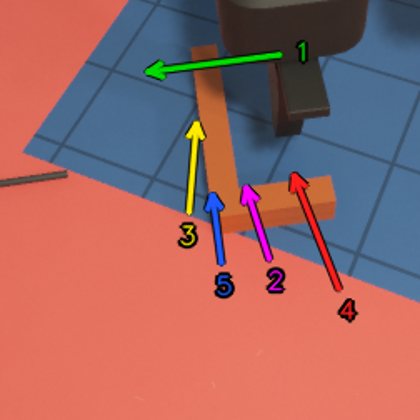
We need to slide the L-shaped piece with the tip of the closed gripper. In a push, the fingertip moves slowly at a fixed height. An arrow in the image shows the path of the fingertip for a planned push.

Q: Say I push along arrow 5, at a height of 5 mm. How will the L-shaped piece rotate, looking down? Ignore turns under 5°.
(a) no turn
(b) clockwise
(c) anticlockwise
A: b
